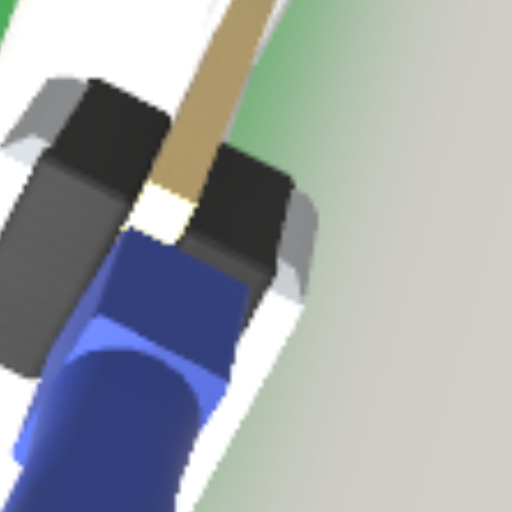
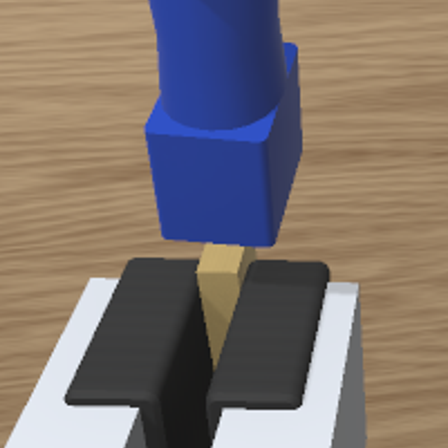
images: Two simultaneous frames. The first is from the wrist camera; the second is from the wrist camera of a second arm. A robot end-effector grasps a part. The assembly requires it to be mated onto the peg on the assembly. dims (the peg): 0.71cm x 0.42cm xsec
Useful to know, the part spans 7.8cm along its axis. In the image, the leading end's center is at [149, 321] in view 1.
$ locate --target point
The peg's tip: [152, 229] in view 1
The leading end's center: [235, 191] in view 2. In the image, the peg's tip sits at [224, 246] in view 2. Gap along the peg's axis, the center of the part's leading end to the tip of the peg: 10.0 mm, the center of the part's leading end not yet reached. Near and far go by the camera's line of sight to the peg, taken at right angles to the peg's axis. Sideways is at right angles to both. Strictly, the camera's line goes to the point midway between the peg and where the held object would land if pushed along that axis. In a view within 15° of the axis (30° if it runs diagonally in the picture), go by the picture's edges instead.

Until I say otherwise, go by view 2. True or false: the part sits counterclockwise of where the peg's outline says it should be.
False.

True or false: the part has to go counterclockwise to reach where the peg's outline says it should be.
True.

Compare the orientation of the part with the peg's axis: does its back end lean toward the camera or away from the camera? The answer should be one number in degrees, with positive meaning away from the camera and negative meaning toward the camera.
-4

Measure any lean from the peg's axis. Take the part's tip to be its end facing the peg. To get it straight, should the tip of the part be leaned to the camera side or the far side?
Lean it 4° to the camera side.

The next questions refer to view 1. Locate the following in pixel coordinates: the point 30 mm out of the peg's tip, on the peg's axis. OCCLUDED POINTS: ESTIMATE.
[74, 411]

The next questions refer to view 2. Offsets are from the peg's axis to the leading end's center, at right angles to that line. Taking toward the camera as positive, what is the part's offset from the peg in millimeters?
3.0 mm

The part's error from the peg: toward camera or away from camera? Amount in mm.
Toward camera, 3.0 mm.

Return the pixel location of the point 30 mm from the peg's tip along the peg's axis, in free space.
[187, 12]

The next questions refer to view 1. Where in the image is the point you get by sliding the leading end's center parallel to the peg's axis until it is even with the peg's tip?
[171, 266]

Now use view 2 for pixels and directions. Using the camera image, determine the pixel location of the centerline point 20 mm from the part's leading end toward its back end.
[219, 32]

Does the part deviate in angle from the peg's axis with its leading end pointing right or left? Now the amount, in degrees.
Left, 2°

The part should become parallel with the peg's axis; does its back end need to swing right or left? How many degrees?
Left, 2°

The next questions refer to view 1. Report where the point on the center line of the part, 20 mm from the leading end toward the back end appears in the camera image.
[103, 471]

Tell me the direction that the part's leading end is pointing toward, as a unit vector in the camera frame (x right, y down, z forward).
[0.01, -0.32, 0.95]

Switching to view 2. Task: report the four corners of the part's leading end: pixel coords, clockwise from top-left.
[202, 138], [304, 146], [274, 250], [159, 241]

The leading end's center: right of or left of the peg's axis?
Right

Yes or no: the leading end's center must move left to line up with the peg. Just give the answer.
Yes

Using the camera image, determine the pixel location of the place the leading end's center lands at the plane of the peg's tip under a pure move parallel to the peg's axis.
[246, 262]

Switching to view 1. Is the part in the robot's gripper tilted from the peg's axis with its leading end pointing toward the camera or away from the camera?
Toward

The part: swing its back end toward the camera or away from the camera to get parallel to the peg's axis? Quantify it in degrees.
Toward, 3°
